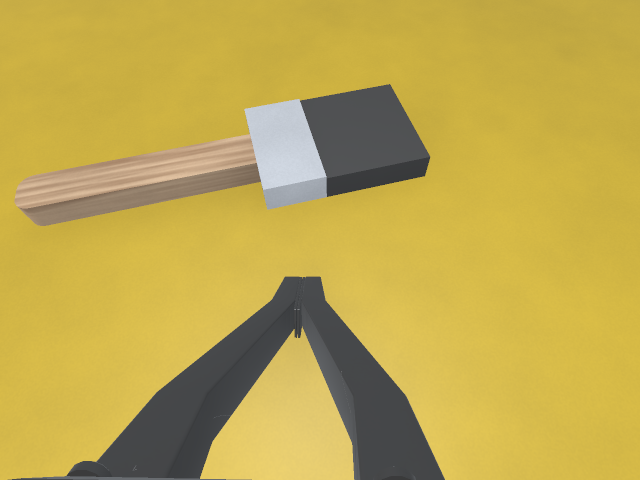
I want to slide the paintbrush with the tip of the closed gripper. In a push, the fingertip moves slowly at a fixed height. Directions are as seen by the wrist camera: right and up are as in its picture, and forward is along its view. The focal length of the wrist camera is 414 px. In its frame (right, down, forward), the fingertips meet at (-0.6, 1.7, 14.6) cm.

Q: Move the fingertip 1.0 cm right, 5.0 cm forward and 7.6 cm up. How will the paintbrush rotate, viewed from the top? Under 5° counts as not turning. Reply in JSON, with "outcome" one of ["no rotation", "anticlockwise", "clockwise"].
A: {"outcome": "anticlockwise"}

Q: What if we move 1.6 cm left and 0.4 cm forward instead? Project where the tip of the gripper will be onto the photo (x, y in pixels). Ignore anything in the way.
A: (260, 287)

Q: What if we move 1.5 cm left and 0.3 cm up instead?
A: (259, 281)

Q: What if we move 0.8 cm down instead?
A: (302, 311)
